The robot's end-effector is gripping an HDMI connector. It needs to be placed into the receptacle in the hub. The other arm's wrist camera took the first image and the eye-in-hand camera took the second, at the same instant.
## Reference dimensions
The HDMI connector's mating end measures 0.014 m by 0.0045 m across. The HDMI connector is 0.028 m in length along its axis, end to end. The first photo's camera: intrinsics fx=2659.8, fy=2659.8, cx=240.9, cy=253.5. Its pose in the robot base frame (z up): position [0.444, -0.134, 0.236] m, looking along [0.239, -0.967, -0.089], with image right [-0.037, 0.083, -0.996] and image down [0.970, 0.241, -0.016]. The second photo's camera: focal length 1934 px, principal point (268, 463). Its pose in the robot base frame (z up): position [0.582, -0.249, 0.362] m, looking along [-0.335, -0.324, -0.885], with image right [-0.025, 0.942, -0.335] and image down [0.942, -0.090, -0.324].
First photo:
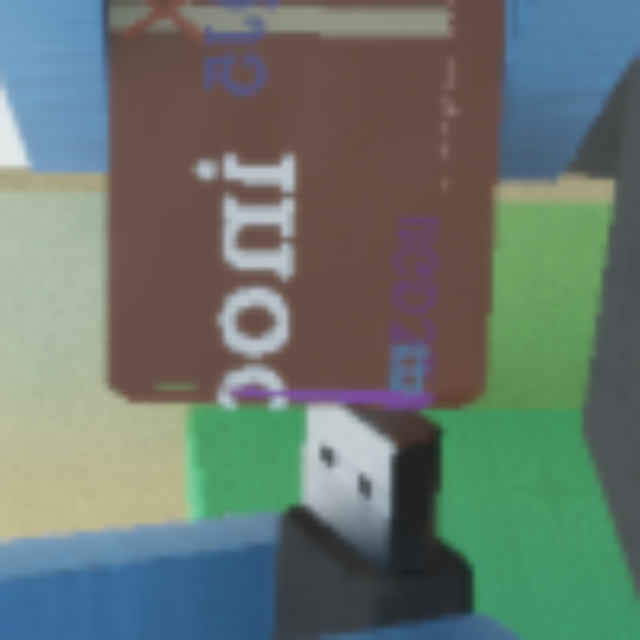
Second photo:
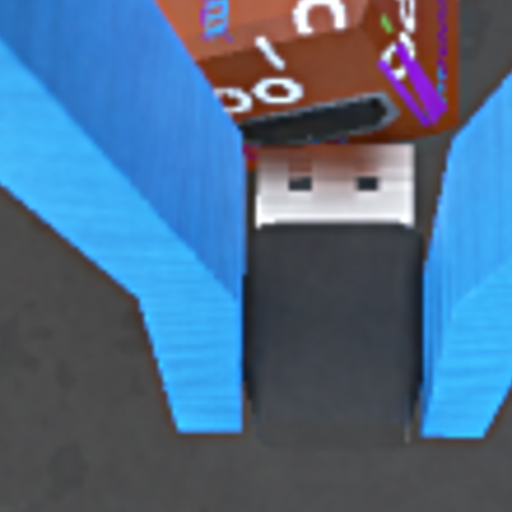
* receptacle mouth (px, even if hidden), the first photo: (352, 363)
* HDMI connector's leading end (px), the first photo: (380, 406)
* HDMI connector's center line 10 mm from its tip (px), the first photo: (373, 550)
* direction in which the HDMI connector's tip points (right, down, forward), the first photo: [0.03, -0.97, -0.24]
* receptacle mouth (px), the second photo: (315, 123)
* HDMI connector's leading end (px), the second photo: (335, 154)
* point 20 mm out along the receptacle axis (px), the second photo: (312, 322)
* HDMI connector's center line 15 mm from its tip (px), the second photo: (333, 302)
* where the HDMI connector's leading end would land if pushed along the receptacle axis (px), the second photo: (335, 130)
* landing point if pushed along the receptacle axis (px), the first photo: (382, 369)
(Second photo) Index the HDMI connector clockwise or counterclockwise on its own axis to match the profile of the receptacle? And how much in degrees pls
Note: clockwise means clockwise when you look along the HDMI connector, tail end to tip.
counterclockwise, 20 degrees
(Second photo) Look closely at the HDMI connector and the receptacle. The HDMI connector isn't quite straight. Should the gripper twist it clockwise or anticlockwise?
anticlockwise
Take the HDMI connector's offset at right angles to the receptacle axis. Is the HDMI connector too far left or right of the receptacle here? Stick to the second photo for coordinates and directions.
right
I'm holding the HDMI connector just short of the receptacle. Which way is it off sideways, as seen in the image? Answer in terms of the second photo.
Right.
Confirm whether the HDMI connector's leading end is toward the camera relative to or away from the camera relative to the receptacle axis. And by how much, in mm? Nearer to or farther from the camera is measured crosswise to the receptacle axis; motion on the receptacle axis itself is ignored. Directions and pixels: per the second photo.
away, 1.2 mm
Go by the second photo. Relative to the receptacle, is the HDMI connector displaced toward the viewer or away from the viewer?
Away from the viewer
